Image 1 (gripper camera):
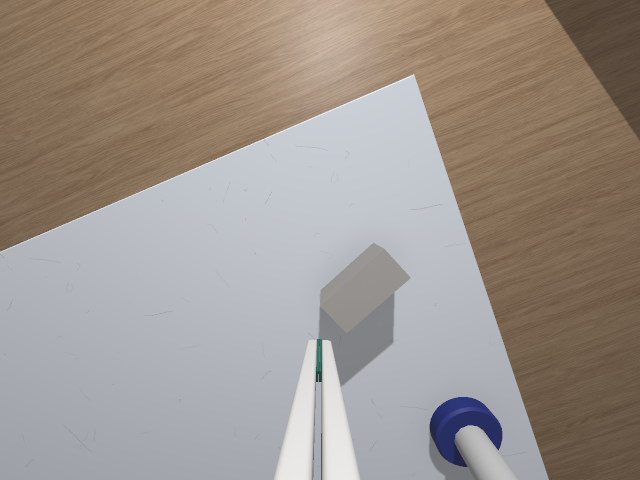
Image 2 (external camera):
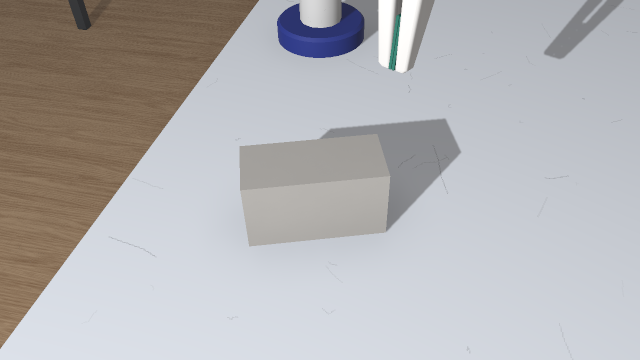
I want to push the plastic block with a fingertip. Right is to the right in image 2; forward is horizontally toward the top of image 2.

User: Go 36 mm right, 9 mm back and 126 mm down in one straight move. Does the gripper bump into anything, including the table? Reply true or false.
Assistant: false
